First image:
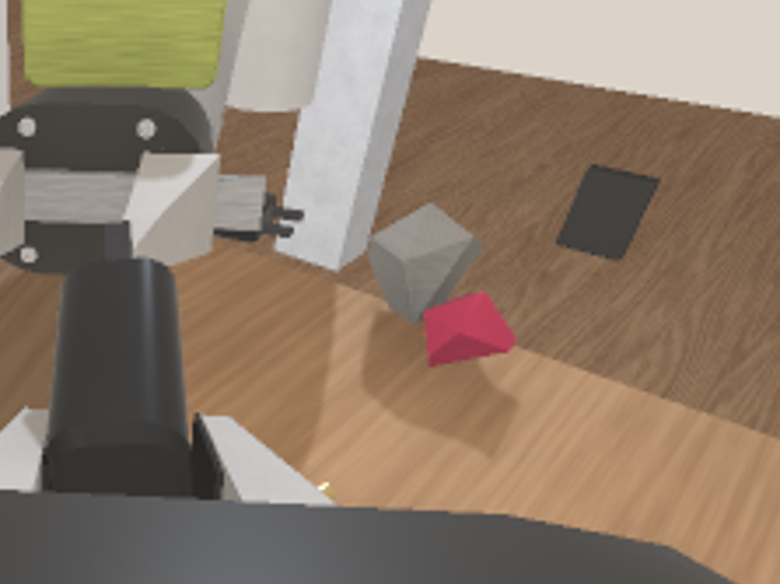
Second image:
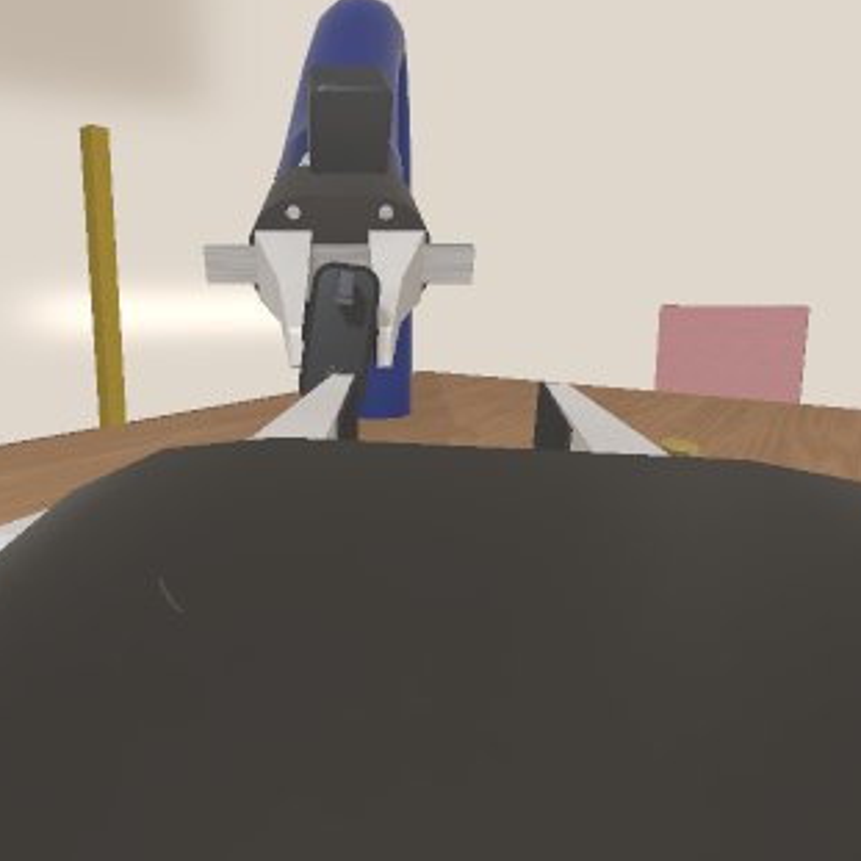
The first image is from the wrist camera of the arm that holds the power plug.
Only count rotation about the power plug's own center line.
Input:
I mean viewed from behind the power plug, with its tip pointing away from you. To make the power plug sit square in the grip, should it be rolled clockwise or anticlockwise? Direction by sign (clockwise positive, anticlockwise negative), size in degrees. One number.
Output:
8
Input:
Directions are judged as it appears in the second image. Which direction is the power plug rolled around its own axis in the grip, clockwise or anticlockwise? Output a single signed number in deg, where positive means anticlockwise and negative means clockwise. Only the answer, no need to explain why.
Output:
-8
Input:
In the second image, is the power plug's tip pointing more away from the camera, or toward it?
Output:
Toward
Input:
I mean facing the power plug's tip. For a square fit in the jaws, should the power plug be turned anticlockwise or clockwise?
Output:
Anticlockwise
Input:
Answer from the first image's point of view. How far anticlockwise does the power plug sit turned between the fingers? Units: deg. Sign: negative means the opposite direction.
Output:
8
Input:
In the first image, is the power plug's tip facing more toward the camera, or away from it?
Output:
Away
